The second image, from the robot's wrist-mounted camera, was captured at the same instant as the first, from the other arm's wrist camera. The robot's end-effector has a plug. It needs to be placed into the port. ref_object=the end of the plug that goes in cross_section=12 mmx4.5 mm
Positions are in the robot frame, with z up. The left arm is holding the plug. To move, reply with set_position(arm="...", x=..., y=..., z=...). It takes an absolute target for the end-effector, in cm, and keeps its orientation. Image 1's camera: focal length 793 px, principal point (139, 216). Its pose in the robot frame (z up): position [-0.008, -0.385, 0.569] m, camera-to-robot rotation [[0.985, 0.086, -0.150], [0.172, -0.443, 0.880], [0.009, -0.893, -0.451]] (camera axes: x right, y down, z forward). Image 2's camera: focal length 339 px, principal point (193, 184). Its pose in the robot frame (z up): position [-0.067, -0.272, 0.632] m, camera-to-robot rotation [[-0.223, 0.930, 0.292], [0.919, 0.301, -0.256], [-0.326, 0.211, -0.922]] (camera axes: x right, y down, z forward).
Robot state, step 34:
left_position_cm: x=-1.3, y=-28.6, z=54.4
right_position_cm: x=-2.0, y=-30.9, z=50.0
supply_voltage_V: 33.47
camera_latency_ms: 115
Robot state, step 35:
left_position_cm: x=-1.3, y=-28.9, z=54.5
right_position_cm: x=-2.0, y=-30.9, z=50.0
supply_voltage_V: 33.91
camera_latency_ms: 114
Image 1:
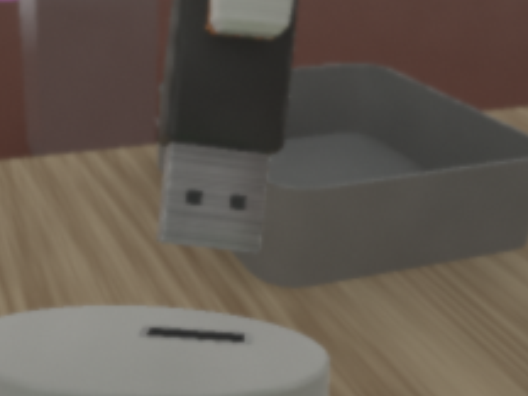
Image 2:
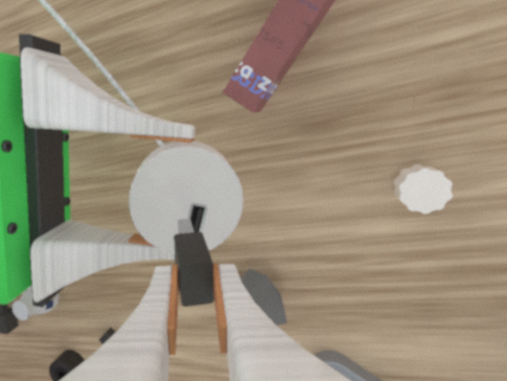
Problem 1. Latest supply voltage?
33.91 V
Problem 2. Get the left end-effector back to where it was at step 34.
set_position(arm="left", x=-1.3, y=-28.6, z=54.4)
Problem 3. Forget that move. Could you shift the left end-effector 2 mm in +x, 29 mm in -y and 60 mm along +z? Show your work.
Now at x=-1.3, y=-28.9, z=54.5
Move by x=0.2, y=-2.9, z=6.0
x: -1.3 + 0.2 = -1.1
y: -28.9 - 2.9 = -31.8
z: 54.5 + 6.0 = 60.5
So: set_position(arm="left", x=-1.1, y=-31.8, z=60.5)
